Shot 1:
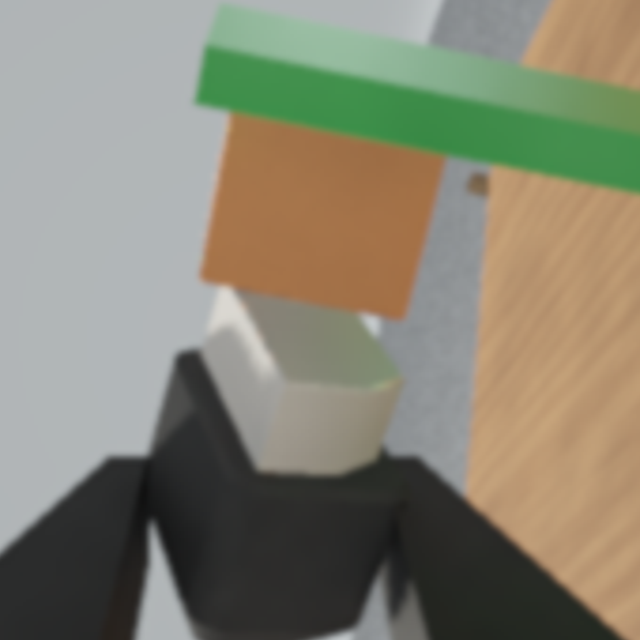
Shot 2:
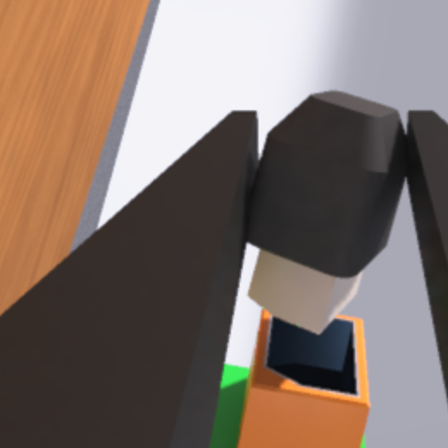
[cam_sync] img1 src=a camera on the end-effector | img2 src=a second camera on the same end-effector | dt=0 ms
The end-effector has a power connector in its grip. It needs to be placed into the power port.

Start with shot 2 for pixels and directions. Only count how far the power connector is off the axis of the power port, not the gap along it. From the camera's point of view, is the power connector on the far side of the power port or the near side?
The far side
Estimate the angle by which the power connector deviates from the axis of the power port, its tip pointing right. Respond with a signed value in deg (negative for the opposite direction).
-4
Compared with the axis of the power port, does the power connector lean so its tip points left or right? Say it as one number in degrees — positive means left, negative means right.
4
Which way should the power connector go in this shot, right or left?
It should go right.
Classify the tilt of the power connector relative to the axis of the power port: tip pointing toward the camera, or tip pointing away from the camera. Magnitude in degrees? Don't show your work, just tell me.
toward, 7°
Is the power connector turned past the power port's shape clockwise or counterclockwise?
clockwise
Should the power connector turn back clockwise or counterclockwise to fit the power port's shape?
counterclockwise
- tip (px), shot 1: [317, 331]
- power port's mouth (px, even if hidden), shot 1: [298, 260]
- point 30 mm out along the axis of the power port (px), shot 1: [228, 575]
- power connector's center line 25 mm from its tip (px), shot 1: [240, 564]
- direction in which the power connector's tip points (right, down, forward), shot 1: [0.27, -0.86, -0.43]
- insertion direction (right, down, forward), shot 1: [0.20, -0.92, -0.34]
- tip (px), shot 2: [300, 298]
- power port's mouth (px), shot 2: [312, 348]
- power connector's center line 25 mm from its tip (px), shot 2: [348, 130]
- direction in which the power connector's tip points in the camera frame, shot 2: [-0.27, 0.96, 0.07]
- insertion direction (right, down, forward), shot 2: [-0.20, 0.96, 0.18]
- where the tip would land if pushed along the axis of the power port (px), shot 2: [292, 338]
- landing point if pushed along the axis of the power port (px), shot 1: [333, 262]
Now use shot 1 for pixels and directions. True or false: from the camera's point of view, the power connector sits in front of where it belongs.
False
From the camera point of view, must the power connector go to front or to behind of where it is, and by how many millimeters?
To front, 1.7 mm
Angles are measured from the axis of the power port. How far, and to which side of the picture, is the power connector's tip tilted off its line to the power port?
5° to the right
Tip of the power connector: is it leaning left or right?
Right.
